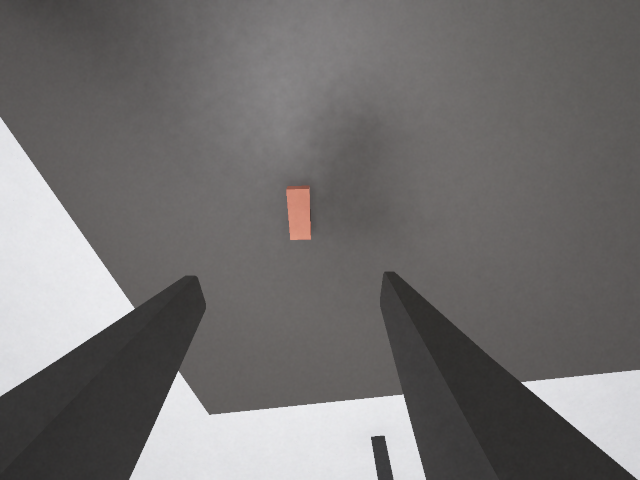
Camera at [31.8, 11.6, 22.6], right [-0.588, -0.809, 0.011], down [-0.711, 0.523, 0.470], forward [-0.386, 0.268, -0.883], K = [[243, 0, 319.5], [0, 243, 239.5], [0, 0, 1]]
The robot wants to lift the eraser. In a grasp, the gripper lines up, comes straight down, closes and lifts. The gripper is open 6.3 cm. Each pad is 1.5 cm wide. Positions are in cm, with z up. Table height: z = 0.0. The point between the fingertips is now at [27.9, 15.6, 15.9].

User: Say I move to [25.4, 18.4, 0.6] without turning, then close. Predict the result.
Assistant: It's held firmly, and lifts cleanly.

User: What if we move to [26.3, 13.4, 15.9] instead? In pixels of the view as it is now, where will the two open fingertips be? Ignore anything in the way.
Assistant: [278, 289] and [457, 285]

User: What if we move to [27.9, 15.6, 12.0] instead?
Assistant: [234, 239] and [362, 236]

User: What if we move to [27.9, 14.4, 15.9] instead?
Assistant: [225, 274] and [412, 271]

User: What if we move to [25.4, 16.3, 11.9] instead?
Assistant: [259, 278] and [374, 276]
